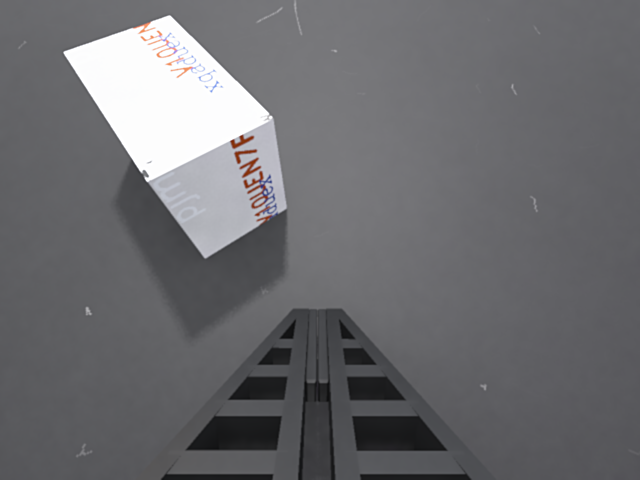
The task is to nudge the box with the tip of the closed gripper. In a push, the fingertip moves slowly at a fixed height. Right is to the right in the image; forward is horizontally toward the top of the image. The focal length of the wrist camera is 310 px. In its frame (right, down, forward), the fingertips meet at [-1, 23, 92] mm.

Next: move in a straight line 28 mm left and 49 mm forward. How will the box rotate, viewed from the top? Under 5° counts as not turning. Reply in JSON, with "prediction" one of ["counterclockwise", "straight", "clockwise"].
{"prediction": "counterclockwise"}

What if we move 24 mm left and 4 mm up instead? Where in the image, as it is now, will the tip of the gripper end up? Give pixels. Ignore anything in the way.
[234, 313]
